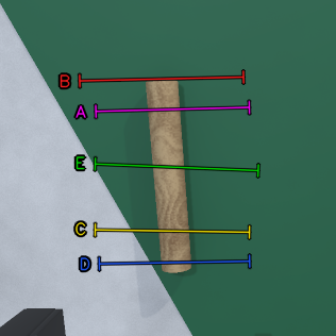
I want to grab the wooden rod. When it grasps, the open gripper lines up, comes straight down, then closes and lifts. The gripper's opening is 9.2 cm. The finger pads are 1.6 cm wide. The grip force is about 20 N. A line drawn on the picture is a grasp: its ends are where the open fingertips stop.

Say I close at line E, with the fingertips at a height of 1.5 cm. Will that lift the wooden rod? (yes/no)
no
